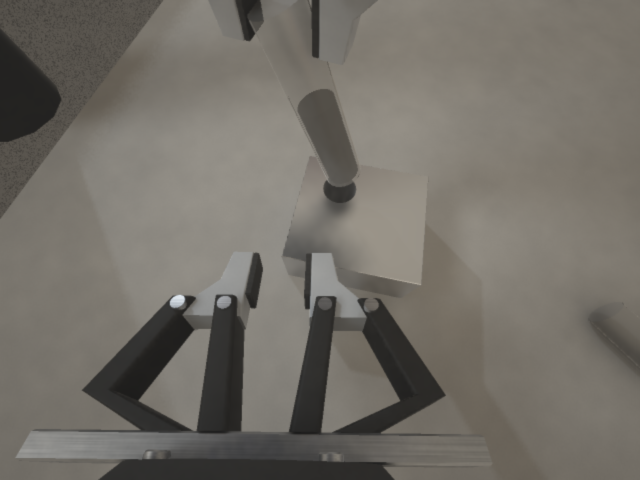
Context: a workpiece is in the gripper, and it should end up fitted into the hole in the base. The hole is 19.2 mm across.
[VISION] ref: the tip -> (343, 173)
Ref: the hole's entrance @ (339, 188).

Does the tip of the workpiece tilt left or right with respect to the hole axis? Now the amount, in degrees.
20 deg right
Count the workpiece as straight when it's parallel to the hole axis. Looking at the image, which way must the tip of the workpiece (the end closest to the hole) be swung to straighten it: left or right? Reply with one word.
left
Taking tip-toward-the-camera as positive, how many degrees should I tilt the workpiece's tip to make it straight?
-3 degrees
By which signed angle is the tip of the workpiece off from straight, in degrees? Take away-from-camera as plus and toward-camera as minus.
-3°
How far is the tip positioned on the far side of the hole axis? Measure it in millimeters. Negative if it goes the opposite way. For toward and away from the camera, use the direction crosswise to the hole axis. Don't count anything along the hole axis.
0
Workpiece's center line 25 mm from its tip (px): (329, 137)
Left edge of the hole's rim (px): (323, 186)
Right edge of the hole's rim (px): (356, 190)
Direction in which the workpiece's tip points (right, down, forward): [0.33, 0.44, 0.83]
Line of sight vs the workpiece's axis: 43 deg
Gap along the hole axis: 15 mm
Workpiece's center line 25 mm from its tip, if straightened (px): (349, 139)
